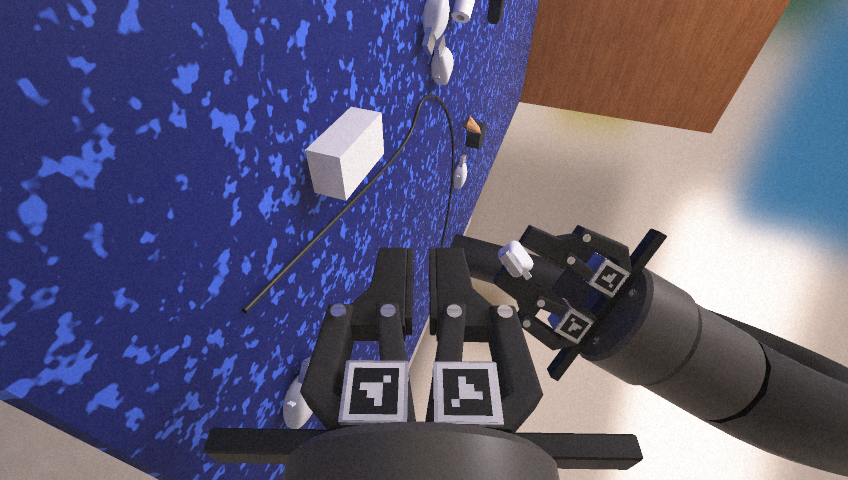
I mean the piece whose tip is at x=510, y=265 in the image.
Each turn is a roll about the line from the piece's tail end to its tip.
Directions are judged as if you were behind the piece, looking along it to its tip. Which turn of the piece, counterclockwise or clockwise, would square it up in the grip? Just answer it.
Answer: clockwise

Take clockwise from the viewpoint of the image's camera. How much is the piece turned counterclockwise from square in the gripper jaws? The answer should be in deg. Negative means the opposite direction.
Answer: -22

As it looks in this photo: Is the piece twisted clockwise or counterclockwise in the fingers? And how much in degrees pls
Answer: 22 degrees clockwise
